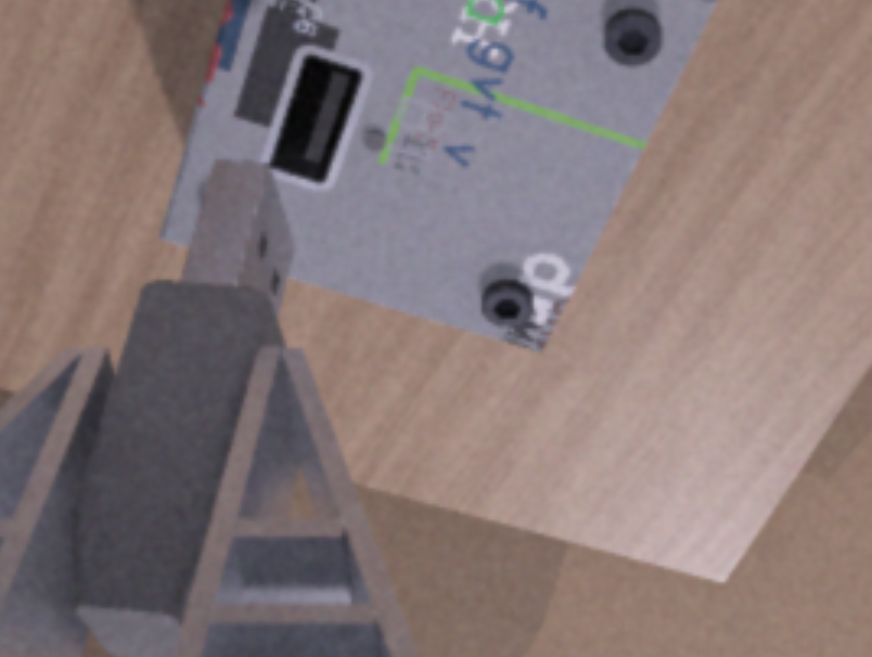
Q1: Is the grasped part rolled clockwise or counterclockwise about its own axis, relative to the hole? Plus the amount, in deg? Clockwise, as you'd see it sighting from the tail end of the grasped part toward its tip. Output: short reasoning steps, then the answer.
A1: Across its tip, its midline runs from (229, 201) to (284, 205)
Matched to the hole, that would run from (229, 196) to (283, 211)
So it's rolled about 22° counterclockwise
So: counterclockwise, 22 degrees
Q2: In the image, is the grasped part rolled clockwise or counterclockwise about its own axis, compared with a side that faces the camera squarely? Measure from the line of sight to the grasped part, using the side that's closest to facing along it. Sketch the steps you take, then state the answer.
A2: Across its tip, its midline runs from (229, 201) to (284, 205)
Square to the camera, that would run from (229, 196) to (284, 211)
So it's rolled about 19° counterclockwise
So: counterclockwise
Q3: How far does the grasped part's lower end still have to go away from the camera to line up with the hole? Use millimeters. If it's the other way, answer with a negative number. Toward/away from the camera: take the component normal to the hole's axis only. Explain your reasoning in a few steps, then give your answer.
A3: Tip at (256, 203), hole at (315, 120)
Gap along the axis ≈ 12.2 mm
Pushed straight in, it lands at (279, 123)
Its miss has a component of 12.1 px farther from the camera
Scale that way ≈ 9.48 px/mm
Offset = 12.1 / 9.48 = 1.3 mm
So: -1.3
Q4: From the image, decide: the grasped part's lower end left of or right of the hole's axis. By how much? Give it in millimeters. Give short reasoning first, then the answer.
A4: Tip at (256, 203), hole at (315, 120)
Gap along the axis ≈ 12.2 mm
Pushed straight in, it lands at (279, 123)
Its miss has a component of 34.1 px left
Scale that way ≈ 11.66 px/mm
Offset = 34.1 / 11.66 = 2.9 mm
So: left, 2.9 mm
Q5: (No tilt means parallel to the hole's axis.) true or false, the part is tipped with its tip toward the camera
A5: true
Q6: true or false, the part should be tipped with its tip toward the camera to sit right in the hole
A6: false
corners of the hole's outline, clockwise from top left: (305, 51), (365, 71), (324, 185), (267, 167)
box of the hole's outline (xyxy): [267, 51, 365, 185]
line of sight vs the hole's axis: 34 degrees
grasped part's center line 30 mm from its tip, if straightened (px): (184, 465)
